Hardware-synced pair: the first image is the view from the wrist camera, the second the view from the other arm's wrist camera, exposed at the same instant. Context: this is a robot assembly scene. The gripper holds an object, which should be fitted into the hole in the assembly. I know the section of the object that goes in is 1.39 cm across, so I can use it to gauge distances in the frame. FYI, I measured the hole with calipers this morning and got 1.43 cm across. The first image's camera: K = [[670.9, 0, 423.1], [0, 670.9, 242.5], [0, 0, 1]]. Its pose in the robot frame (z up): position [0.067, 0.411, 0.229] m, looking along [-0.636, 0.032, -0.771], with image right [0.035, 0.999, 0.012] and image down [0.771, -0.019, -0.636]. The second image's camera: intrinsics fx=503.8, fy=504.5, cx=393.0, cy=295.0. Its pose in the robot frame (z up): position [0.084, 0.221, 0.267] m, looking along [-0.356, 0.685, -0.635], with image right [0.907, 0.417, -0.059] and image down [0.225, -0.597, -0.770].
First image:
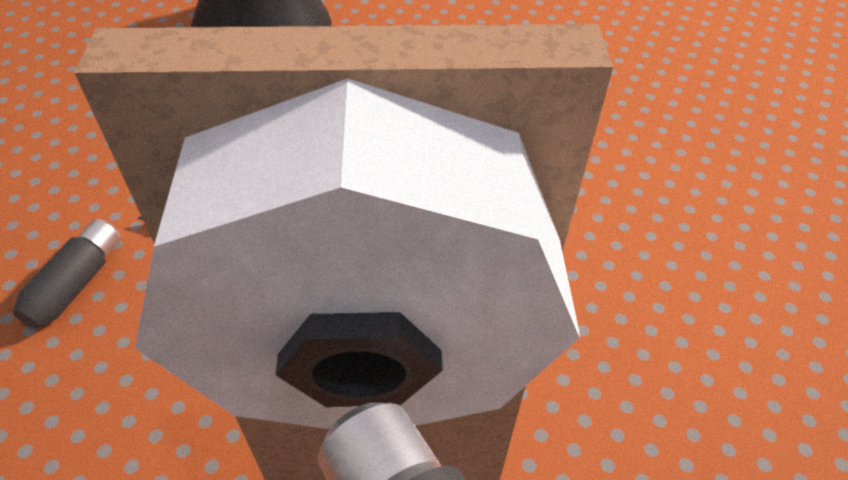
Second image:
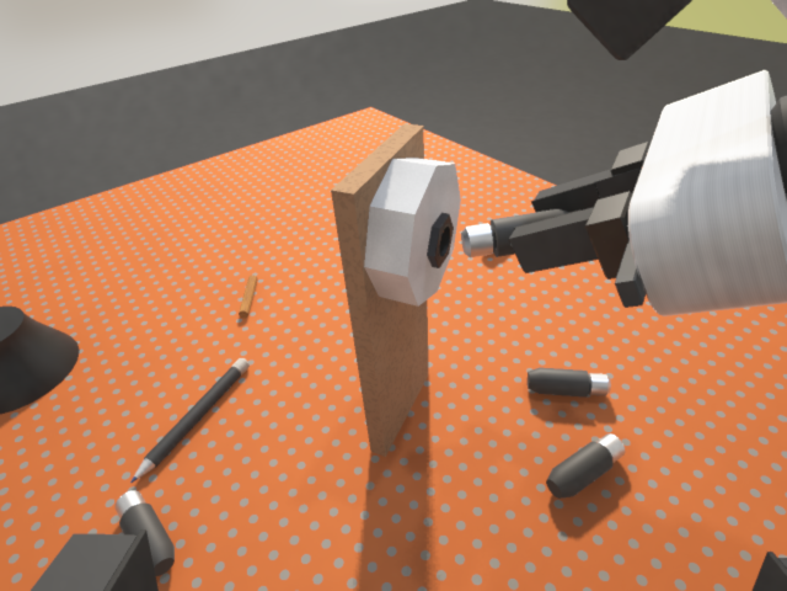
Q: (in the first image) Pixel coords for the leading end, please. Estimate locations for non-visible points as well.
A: (355, 426)
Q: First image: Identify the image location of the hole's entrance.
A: (359, 375)
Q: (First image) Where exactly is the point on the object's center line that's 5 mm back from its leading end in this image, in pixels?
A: (372, 454)
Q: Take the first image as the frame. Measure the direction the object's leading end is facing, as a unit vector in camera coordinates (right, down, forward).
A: [-0.53, -0.61, 0.59]
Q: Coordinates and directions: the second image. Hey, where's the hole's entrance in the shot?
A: (444, 241)
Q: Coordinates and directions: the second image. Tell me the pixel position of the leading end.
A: (463, 243)
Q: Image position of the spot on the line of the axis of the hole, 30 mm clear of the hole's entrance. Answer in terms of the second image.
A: (509, 254)
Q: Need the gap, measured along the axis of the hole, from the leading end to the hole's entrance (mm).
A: 9 mm
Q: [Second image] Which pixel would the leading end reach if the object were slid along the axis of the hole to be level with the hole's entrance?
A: (444, 239)
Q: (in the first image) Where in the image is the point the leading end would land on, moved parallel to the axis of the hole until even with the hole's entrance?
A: (357, 371)
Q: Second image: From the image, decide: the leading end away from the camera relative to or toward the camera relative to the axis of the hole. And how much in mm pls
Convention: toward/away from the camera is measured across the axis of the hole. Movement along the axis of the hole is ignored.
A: toward, 1 mm
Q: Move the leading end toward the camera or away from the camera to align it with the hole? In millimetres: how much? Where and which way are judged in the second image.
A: away, 1 mm
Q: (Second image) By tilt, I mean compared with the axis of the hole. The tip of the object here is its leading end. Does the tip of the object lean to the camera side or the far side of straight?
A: It leans to the camera side, by 22.8°.
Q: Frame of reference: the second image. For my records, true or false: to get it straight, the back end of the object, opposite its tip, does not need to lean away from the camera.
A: True
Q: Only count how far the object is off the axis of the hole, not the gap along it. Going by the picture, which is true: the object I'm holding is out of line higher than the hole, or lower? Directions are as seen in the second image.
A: higher
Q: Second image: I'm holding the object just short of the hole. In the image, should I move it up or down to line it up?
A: down
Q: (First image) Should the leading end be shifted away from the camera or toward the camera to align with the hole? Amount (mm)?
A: away, 1 mm
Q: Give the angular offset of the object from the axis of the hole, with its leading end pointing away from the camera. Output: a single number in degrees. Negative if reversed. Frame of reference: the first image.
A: +7.1
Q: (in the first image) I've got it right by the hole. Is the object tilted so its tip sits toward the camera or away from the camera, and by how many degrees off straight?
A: Tip away from the camera, 7.1°
